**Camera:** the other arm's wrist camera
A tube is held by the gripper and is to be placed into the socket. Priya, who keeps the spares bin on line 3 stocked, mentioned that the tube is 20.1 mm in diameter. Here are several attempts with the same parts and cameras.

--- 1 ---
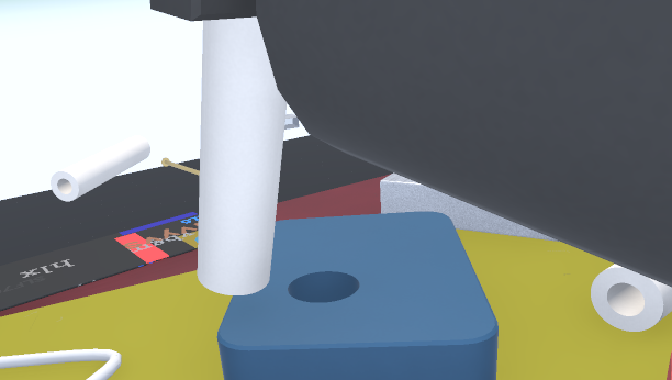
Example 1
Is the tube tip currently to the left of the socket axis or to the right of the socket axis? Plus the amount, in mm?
25.5 mm left
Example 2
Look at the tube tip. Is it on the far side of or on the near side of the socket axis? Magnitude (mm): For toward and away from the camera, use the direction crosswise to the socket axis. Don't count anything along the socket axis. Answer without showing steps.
10.4 mm to the near side
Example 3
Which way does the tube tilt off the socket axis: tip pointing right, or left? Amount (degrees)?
11° left
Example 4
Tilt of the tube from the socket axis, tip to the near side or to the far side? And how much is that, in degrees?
9° to the far side
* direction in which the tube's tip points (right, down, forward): [-0.09, 0.85, 0.52]
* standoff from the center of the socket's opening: 11.5 mm

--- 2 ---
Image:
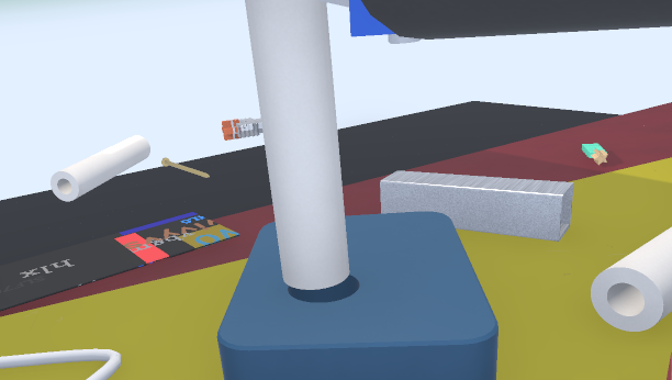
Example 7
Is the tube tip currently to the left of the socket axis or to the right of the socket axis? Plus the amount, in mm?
1.9 mm left
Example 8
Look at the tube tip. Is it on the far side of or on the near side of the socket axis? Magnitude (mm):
1.6 mm to the far side
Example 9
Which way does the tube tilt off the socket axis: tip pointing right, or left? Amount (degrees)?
1° right
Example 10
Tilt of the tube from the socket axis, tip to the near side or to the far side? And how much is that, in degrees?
1° to the far side
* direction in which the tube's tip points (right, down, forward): [0.13, 0.90, 0.41]
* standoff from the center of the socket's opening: 3.5 mm

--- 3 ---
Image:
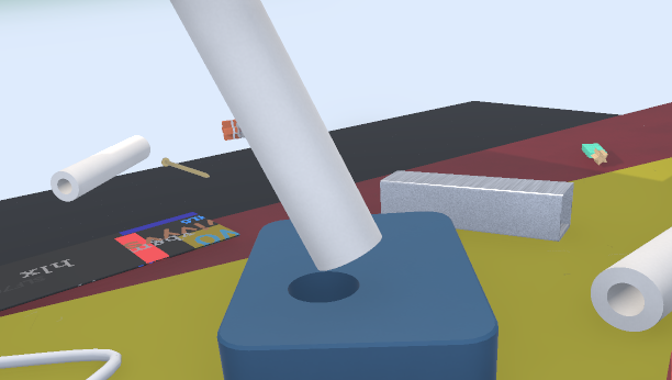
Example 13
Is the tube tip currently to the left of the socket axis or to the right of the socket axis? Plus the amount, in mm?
8.1 mm right
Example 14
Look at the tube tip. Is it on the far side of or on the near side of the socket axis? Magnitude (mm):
7.6 mm to the near side
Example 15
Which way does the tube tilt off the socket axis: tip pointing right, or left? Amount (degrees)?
23° right
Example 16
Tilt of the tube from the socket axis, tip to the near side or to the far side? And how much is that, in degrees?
7° to the near side
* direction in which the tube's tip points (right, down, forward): [0.48, 0.85, 0.21]
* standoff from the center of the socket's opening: 13.7 mm

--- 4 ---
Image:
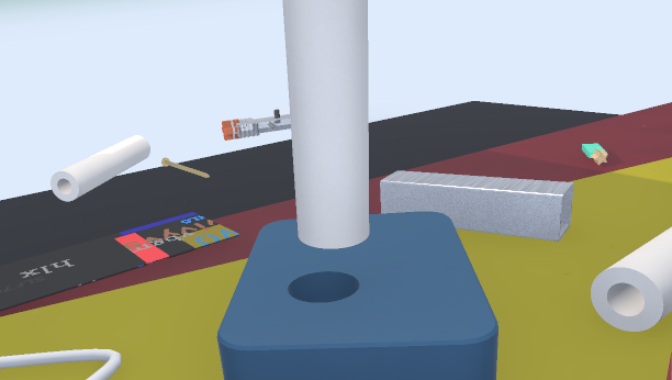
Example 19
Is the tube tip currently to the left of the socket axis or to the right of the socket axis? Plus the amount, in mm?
4.1 mm right
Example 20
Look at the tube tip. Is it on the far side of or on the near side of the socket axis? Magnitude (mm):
3.4 mm to the near side
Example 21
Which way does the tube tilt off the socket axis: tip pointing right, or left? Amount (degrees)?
2° left
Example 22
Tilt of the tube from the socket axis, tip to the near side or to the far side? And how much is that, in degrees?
4° to the far side
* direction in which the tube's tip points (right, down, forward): [0.08, 0.89, 0.46]
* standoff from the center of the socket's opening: 18.0 mm

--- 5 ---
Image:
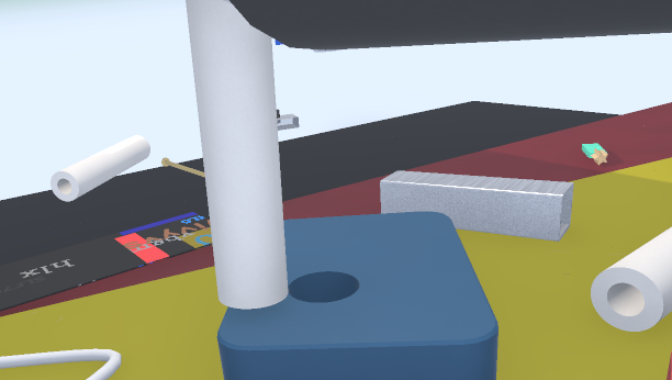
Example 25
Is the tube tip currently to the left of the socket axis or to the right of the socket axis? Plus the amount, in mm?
20.8 mm left
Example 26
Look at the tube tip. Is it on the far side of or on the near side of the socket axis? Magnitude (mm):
7.9 mm to the near side
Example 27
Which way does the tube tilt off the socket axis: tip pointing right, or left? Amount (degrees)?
2° left
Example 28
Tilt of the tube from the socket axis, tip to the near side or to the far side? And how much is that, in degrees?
2° to the near side
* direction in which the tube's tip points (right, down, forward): [0.07, 0.93, 0.35]
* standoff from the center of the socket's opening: 3.6 mm
